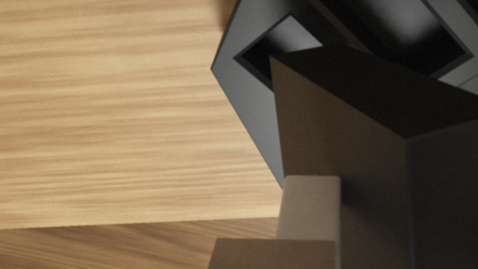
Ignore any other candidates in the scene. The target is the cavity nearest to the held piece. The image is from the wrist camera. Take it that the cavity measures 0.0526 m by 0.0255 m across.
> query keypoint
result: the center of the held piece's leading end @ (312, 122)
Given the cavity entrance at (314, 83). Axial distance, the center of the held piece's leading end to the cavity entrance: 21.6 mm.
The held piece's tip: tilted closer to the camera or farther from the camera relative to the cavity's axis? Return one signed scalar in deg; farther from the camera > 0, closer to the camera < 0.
24
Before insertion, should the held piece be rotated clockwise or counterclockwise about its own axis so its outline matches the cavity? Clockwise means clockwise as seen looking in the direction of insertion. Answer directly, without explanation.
counterclockwise
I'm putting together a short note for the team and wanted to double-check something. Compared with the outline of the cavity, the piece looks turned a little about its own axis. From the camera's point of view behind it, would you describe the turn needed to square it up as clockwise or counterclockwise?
Counterclockwise
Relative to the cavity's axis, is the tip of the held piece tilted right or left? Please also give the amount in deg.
left, 23°
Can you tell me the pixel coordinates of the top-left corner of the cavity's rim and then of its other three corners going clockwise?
(239, 58), (290, 18), (385, 107), (335, 138)
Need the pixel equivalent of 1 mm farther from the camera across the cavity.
2.1
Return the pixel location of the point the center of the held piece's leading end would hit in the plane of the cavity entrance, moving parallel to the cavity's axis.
(314, 83)
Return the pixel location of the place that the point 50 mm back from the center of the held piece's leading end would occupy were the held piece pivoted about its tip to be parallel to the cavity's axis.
(304, 255)
